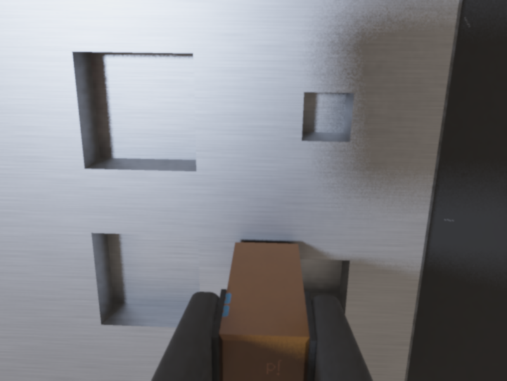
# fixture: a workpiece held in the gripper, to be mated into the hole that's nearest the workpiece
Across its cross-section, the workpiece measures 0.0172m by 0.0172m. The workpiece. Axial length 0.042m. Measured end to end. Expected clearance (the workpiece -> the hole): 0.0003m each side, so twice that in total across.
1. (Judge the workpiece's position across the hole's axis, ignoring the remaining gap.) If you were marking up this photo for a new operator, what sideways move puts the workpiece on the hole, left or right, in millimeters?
Right, 13.8 mm

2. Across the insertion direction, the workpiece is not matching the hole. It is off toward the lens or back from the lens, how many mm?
Toward the lens, 8.1 mm.

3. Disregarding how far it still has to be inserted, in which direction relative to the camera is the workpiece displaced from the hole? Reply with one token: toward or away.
toward
